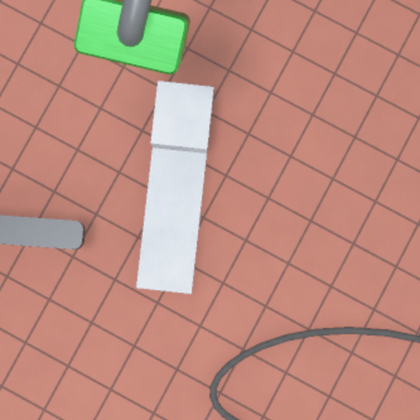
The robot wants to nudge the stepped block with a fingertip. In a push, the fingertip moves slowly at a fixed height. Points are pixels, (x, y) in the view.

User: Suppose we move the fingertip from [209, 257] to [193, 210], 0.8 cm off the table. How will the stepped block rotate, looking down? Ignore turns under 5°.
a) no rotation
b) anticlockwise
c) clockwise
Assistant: c
